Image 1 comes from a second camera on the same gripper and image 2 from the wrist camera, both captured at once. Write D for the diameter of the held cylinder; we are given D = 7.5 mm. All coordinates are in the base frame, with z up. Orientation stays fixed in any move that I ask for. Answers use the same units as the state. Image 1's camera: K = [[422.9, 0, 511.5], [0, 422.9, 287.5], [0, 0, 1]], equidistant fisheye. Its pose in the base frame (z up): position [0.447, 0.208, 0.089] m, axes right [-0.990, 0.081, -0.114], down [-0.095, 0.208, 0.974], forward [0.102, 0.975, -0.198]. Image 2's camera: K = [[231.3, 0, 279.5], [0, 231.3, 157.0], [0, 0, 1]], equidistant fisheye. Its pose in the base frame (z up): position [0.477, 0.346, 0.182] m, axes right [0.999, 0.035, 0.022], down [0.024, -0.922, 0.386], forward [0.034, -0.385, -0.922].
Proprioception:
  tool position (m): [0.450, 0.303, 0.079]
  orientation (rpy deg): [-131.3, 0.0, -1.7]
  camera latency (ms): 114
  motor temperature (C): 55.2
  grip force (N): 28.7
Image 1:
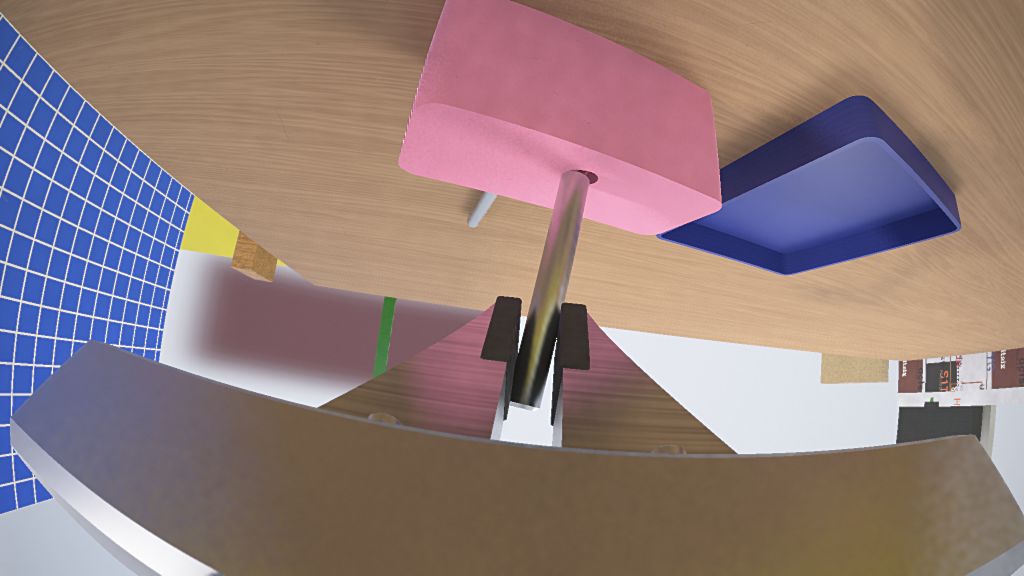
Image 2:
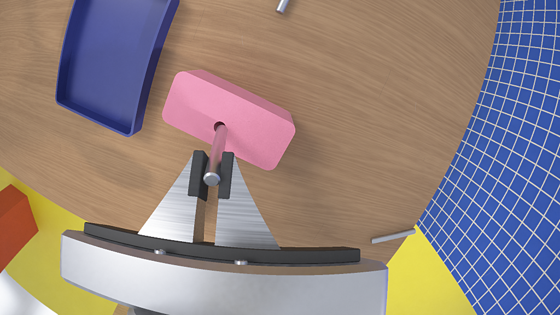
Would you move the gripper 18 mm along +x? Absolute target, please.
[0.468, 0.303, 0.079]
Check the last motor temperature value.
55.2 C
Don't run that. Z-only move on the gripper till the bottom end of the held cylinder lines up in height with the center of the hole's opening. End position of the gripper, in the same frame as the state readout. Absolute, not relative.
[0.450, 0.303, 0.078]
